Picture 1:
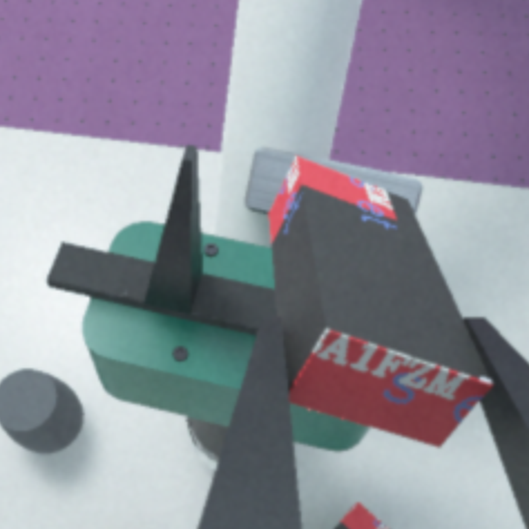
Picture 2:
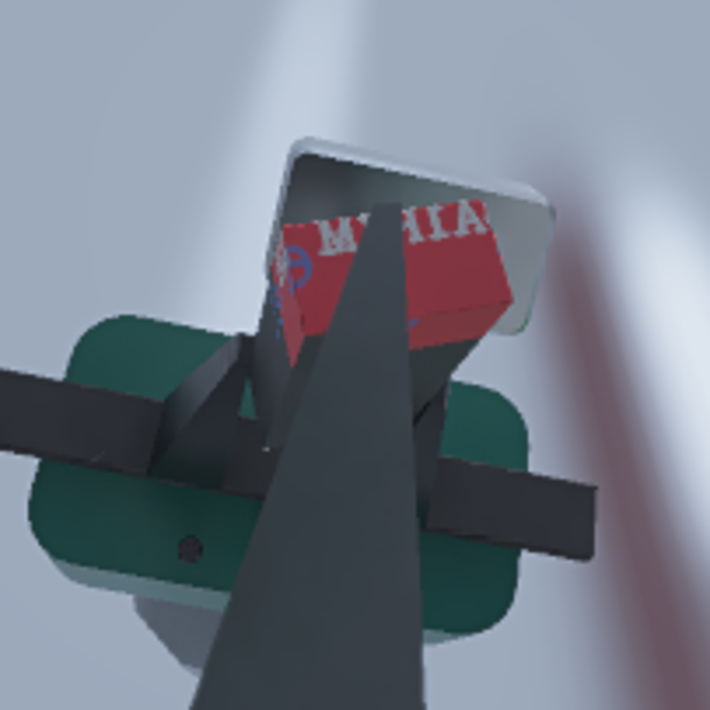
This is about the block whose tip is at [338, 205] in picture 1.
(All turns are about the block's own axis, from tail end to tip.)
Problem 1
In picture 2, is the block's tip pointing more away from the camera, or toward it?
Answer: Toward
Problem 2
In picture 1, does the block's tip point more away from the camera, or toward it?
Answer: Away
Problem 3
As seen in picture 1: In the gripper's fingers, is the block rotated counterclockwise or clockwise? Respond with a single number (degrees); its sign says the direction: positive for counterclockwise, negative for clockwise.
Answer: -22
